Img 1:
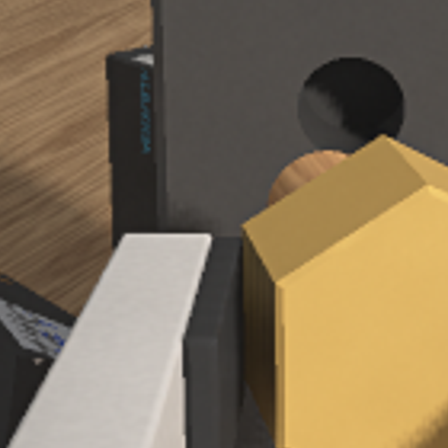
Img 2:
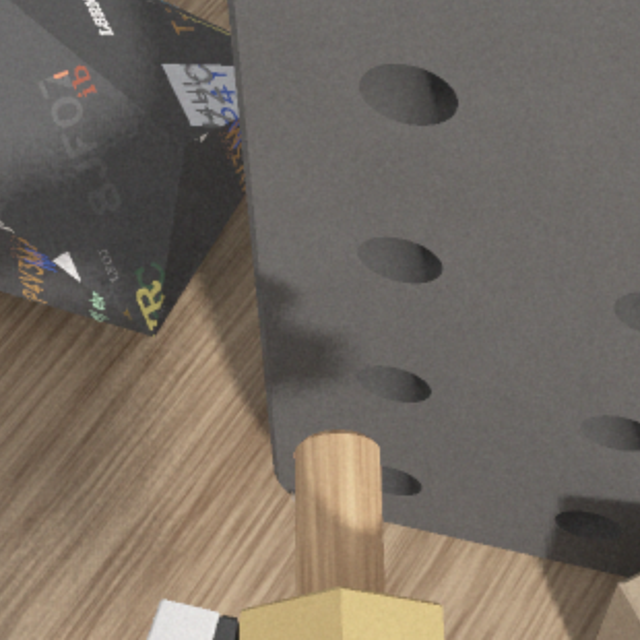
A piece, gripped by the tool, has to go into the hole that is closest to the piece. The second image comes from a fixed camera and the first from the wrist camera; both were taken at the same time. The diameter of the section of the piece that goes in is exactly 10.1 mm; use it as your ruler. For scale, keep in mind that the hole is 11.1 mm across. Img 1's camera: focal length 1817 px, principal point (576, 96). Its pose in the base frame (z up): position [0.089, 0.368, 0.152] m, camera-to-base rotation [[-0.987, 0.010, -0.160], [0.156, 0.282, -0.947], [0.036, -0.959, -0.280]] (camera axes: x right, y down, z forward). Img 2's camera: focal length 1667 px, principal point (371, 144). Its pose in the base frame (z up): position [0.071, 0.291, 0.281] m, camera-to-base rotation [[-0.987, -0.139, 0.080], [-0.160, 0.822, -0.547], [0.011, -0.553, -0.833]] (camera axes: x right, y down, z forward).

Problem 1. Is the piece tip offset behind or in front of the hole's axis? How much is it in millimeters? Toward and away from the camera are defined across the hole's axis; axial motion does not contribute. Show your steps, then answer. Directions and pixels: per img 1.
Img 1: leading end at (321, 202), hole at (351, 108)
Img 2: leading end at (337, 444), hole at (400, 260)
Let g be the gap along the axis, d the offset away from img 1's camera, and s the offset to the right in img 1
s ≈ -1.8 mm
In img 1 it looks 8.6 mm out along the axis: 0.29 g + 0.96 d + 0.02 s = 8.6
In img 2 it looks 23.0 mm out along the axis: 0.87 g + 0.49 d + 0.01 s = 23.0
Solving: g = 25.8 mm, d = 1.2 mm
=> Behind, 1.2 mm

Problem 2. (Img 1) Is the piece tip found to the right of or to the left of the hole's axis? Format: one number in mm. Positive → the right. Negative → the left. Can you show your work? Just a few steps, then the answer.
Leading end at (321, 202), hole at (351, 108)
Gap along the axis ≈ 25.7 mm
Pushed straight in, it lands at (332, 118)
Its miss has a component of 17.3 px to the left
Scale that way ≈ 9.77 px/mm
Offset = 17.3 / 9.77 = 1.8 mm
=> -1.8

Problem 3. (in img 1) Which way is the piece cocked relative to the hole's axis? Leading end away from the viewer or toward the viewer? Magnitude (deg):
Away, 3 degrees

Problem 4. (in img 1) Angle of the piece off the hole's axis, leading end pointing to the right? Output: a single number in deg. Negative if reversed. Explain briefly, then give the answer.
Leading end at (321, 202)
30 mm back along its center line: (408, 325)
If it were straight, that would be at (302, 338)
The difference has a component of 104.3 px to the right
At about 13.52 px/mm, that's 104.3 / 13.52 = 7.7 mm
Its rear end leans asin(7.7 / 30) = 15° that way, so its leading end points to the left
=> -15

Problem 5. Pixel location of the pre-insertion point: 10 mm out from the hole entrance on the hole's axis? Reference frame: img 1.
(348, 138)

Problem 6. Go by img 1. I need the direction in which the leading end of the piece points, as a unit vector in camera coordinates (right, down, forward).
[-0.34, -0.26, 0.90]

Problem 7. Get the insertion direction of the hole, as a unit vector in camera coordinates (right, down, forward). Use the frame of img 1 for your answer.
[-0.09, -0.28, 0.96]

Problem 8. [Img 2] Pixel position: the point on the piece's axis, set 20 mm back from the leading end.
(341, 609)

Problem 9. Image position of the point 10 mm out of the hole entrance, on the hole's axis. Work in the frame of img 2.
(382, 329)

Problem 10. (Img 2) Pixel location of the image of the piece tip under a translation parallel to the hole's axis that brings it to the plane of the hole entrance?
(385, 261)

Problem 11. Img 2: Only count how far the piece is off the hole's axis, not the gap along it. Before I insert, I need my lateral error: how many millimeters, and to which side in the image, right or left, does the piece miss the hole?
1.8 mm, left

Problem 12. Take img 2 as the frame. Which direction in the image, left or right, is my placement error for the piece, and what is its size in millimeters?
Left, 1.8 mm
